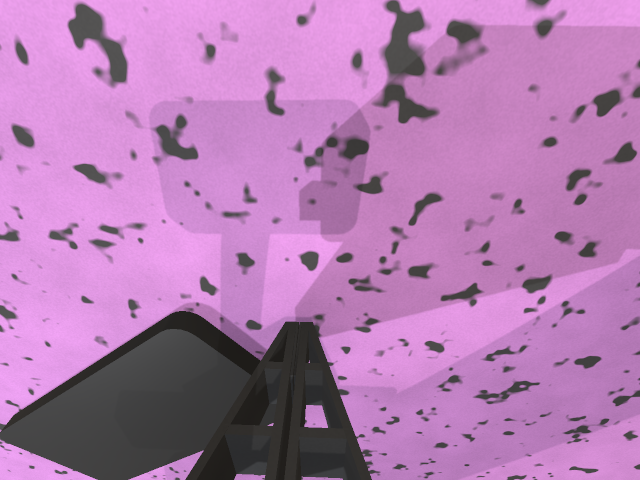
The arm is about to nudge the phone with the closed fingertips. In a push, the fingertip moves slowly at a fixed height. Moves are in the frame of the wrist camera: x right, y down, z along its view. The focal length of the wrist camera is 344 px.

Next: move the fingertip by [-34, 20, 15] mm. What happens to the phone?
It slides along with almost no turn.

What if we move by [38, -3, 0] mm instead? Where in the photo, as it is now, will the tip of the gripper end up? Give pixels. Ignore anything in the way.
[399, 327]
